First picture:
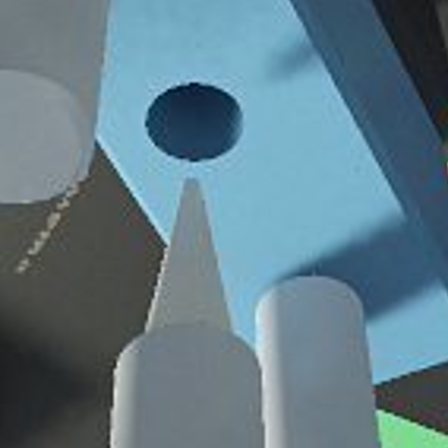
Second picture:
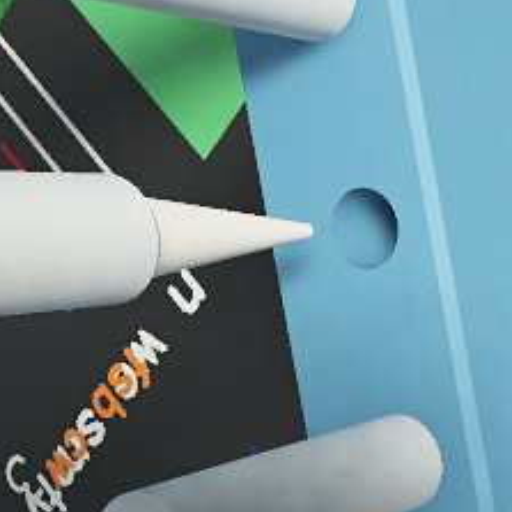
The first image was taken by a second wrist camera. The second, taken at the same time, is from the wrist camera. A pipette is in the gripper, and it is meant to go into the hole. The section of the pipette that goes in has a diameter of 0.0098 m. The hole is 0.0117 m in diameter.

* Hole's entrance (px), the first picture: [194, 123]
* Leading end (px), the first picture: [191, 184]
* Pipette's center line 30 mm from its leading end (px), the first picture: [188, 405]
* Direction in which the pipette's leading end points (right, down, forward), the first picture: [0.01, -0.50, 0.87]
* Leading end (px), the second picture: [307, 231]
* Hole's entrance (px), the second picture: [364, 228]
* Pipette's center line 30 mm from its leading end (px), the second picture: [76, 240]
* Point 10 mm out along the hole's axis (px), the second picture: [309, 231]
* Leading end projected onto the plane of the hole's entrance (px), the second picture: [366, 228]
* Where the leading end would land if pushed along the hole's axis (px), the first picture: [192, 123]
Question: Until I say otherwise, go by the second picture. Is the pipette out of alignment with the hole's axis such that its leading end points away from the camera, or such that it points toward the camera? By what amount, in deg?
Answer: Away, 0.1 deg
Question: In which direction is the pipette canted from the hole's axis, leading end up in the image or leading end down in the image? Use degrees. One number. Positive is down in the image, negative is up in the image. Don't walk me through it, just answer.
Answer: 0.1
